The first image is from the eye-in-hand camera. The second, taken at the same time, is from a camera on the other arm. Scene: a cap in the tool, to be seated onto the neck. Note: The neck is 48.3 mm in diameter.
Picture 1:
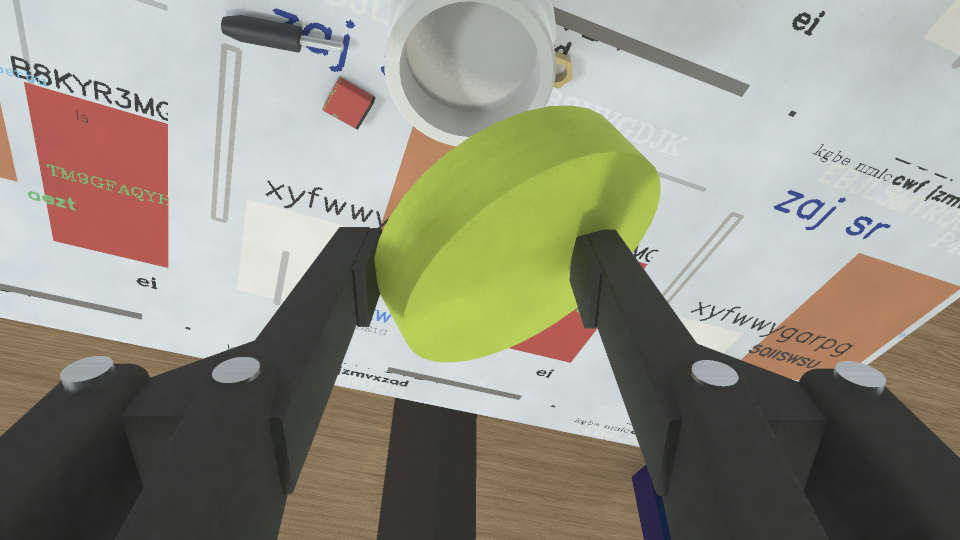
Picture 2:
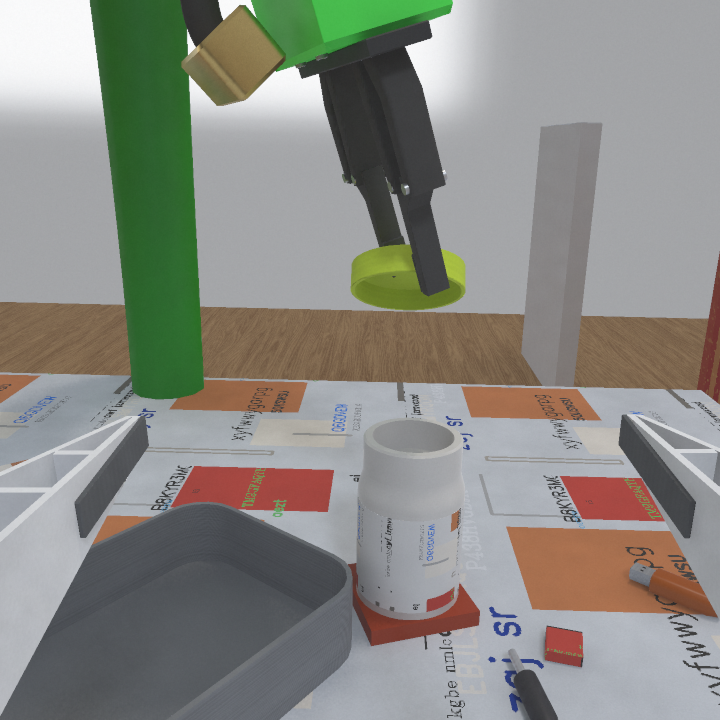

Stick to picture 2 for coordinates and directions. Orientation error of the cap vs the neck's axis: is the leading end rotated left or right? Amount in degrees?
Right, 1°

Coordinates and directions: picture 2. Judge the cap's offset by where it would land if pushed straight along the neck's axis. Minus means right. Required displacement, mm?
-5 mm

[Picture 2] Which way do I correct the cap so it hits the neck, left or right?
right

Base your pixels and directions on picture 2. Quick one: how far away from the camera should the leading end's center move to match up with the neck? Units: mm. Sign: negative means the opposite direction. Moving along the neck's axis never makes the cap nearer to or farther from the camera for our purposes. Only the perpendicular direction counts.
-6

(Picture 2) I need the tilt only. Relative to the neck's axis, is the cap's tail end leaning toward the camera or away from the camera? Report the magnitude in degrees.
Away, 32°

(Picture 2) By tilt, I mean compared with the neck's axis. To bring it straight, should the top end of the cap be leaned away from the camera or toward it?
Lean it 32 degrees toward the camera.

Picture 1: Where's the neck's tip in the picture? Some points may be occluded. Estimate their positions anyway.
(470, 74)

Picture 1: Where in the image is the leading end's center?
(504, 224)

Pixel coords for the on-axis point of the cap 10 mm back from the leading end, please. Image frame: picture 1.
(532, 262)

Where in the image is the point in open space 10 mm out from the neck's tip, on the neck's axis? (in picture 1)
(469, 91)

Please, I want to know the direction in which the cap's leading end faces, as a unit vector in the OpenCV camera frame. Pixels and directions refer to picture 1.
[-0.49, -0.72, 0.49]

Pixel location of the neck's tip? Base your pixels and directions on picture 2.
(413, 435)

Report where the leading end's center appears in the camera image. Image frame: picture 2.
(407, 292)

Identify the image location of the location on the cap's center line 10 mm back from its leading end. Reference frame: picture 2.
(408, 272)

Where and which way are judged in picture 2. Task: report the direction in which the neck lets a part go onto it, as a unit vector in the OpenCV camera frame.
[-0.02, 0.96, 0.29]

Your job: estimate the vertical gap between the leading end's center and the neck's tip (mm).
69 mm

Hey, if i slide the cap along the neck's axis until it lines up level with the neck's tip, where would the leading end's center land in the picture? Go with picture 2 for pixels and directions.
(402, 430)

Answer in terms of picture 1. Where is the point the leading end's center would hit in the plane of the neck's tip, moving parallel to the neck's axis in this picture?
(497, 66)

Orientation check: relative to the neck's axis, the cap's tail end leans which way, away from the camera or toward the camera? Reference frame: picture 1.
Away

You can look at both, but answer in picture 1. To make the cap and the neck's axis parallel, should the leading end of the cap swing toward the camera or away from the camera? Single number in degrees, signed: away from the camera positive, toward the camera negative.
12
